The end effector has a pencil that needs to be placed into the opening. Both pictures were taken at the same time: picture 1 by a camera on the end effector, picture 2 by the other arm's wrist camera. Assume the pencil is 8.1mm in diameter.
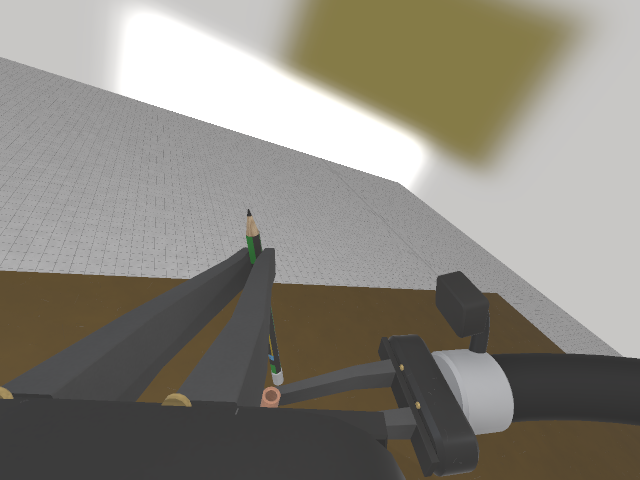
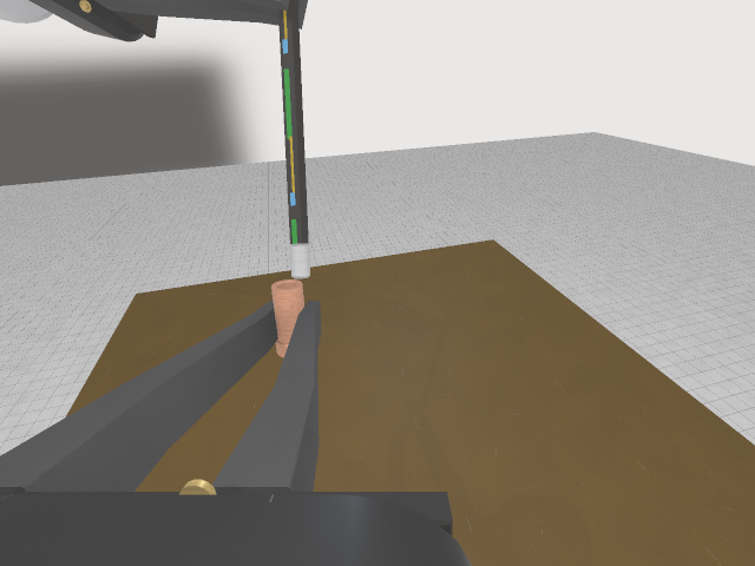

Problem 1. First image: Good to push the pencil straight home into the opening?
No. Tilt the pencil's rear end 14 degrees right and 4 degrees away from the camera, pivoting on its leading end. Shift the pencil 0.3 cm left and 0.9 cm towards the camera. Then slide it straight in.
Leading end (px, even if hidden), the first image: (278, 381)
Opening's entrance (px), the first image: (271, 395)
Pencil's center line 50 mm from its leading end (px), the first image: (270, 338)
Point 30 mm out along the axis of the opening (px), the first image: (276, 369)
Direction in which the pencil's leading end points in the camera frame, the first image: [0.03, 0.84, 0.53]
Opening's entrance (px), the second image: (286, 284)
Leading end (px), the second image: (301, 278)
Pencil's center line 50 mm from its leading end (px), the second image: (295, 159)
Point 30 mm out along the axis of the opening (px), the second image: (278, 219)
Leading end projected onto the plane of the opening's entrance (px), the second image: (302, 288)
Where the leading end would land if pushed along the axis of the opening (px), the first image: (277, 385)
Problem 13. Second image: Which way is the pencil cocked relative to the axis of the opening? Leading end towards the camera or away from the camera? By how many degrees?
Towards, 14 degrees
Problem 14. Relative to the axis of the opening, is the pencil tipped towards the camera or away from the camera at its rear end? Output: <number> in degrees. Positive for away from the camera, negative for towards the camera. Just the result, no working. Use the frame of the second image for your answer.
14
